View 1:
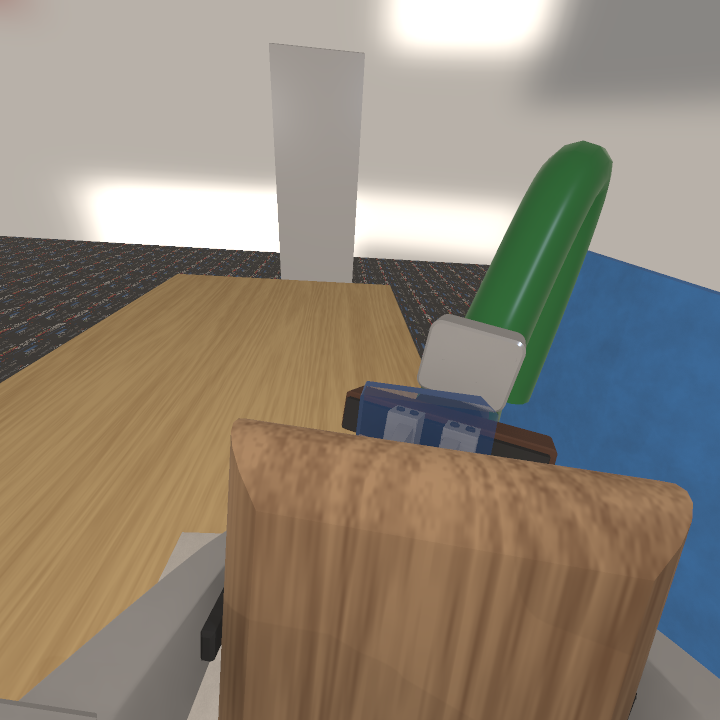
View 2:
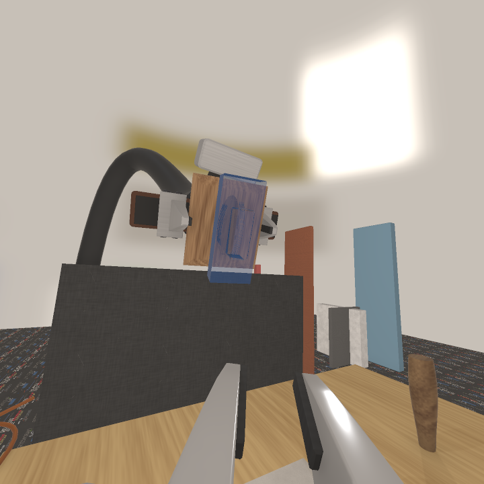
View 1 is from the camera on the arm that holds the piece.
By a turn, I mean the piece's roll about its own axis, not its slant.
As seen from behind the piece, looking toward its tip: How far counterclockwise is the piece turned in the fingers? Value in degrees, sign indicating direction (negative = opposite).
-0.1
